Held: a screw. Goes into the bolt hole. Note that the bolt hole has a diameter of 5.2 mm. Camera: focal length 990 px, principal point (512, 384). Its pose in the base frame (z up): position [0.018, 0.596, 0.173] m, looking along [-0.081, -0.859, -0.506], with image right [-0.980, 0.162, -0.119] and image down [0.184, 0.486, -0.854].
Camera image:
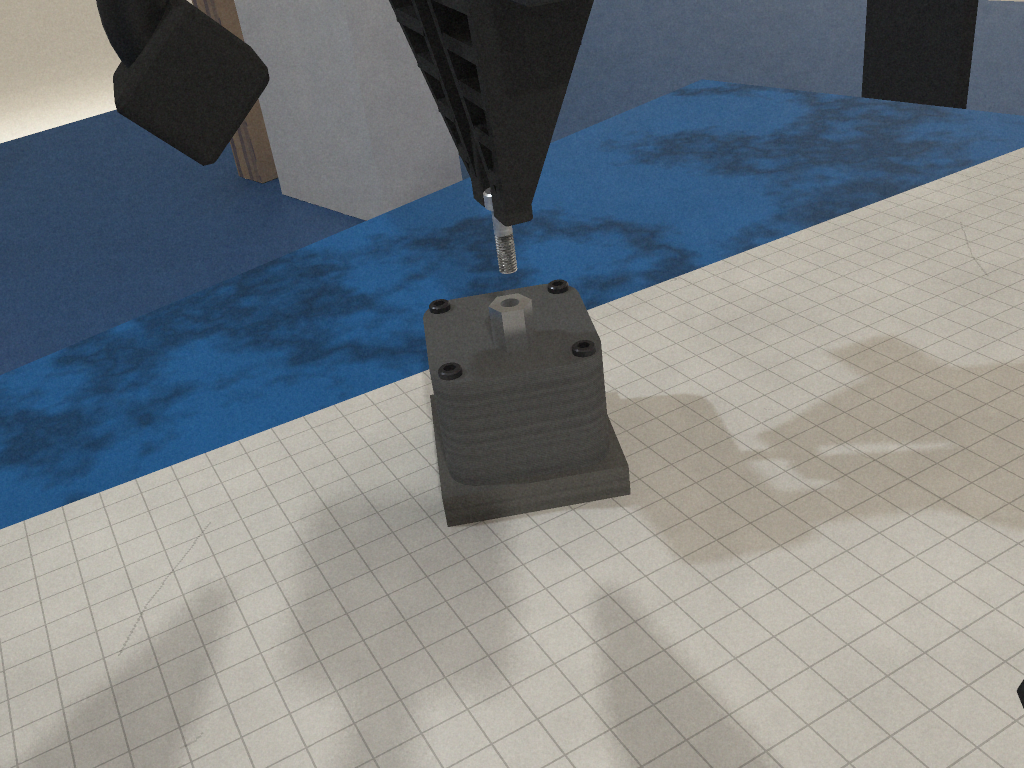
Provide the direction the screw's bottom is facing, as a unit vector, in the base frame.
[0.00, 0.00, -1.00]

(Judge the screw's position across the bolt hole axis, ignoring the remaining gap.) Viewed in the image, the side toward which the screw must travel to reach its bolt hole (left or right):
Left

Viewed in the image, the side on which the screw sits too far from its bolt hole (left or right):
Right

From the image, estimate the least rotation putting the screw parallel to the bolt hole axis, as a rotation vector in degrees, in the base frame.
[0, 0, 0]

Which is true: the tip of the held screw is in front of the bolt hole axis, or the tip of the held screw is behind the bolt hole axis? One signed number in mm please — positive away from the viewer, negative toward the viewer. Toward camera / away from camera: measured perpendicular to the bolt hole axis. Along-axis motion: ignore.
0.3

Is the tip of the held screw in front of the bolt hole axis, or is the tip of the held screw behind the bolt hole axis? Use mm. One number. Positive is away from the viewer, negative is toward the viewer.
0.3

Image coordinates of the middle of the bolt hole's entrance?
(509, 302)

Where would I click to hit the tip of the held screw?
(508, 270)

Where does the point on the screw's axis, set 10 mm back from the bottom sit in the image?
(503, 235)

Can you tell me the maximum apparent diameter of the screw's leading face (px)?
18 px

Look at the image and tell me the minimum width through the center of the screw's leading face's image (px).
7 px

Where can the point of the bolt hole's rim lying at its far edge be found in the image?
(509, 298)

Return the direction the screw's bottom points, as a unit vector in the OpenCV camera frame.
[0.12, 0.85, 0.51]

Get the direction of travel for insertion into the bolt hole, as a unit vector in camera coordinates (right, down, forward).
[0.12, 0.85, 0.51]

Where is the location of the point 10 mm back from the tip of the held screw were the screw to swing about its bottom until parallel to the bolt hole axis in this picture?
(503, 235)

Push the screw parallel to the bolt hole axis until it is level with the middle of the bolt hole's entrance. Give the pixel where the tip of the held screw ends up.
(512, 302)

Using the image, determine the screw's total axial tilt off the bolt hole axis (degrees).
0 degrees
